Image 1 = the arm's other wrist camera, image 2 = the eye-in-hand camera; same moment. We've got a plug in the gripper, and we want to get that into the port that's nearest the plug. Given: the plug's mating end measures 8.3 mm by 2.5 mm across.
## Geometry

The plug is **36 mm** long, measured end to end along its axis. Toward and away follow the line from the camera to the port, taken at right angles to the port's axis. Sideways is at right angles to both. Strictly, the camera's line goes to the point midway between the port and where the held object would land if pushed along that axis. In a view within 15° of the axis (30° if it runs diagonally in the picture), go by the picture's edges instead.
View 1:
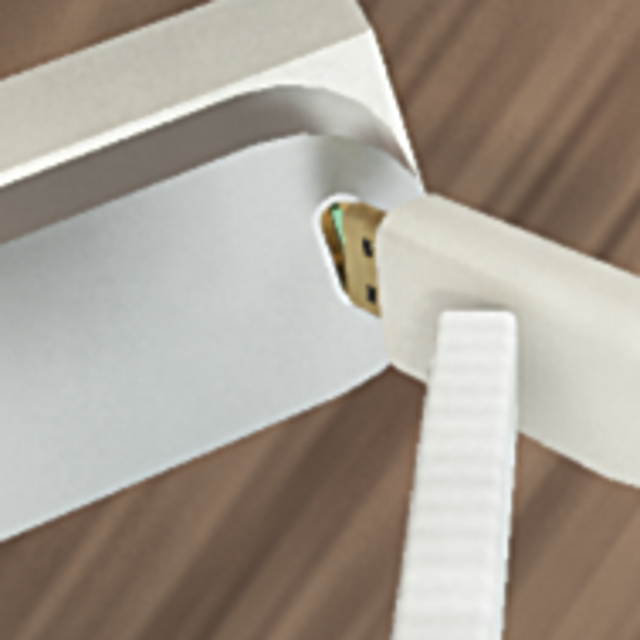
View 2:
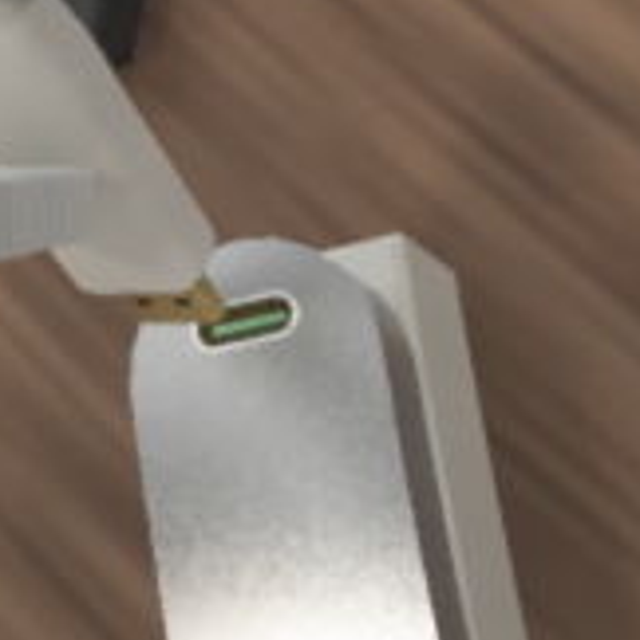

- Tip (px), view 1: (356, 253)
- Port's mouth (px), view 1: (350, 250)
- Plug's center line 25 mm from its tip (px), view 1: (579, 356)
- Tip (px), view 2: (184, 313)
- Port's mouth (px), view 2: (244, 321)
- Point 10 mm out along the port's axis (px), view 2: (196, 298)
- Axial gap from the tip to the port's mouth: 5.7 mm
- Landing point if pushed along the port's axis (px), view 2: (212, 326)
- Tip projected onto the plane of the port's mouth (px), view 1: (342, 217)

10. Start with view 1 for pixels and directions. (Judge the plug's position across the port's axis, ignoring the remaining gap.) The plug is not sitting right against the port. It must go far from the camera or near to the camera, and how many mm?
Far from the camera, by 3.0 mm.

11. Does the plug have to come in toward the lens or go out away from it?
out

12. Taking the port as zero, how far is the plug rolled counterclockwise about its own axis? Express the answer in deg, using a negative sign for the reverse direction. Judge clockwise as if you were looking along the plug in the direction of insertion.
-14

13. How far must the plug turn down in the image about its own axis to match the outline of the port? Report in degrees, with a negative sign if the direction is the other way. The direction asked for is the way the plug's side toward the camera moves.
14

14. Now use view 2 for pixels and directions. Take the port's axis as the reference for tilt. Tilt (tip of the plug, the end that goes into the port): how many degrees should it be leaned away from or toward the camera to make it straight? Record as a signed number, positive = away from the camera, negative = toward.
15°

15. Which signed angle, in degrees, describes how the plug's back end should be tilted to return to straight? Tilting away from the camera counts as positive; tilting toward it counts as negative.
-15°

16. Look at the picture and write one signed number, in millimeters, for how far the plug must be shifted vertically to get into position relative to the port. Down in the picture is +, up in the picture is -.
-1.6 mm
